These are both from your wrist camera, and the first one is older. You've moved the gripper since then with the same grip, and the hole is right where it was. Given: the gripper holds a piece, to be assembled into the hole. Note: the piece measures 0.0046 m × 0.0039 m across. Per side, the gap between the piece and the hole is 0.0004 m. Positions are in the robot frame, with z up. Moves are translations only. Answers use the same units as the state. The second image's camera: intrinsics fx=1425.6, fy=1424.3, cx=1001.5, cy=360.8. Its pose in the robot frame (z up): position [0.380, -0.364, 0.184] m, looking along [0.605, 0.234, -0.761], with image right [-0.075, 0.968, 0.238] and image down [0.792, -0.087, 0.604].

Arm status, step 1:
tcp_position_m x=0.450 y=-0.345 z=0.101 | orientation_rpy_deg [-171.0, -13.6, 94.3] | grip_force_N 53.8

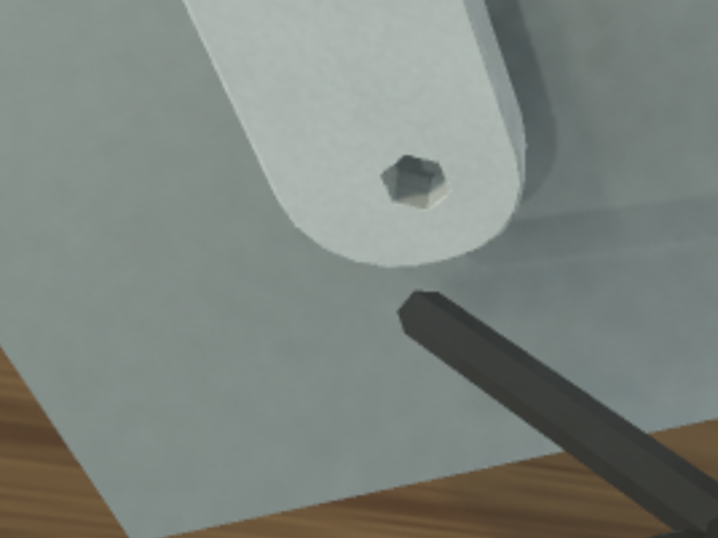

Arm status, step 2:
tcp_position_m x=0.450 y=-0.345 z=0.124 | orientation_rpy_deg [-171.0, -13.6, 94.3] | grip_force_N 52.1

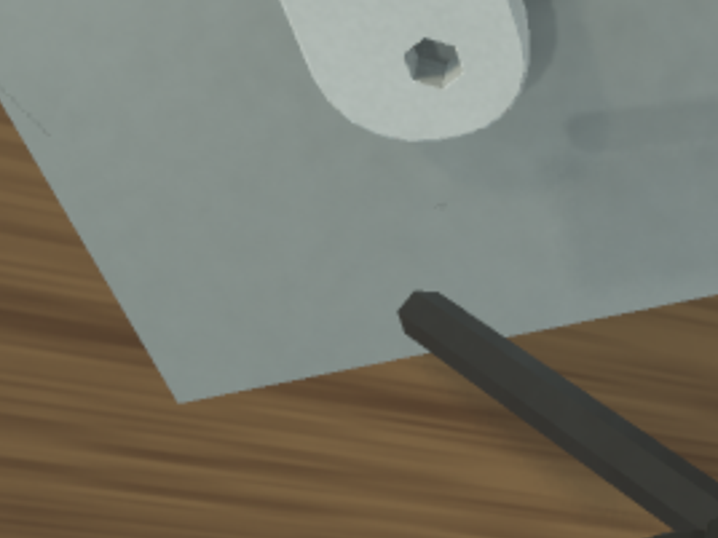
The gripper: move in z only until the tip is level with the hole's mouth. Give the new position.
x=0.450 y=-0.345 z=0.098
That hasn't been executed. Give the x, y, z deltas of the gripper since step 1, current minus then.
x=0.000 y=0.000 z=0.023
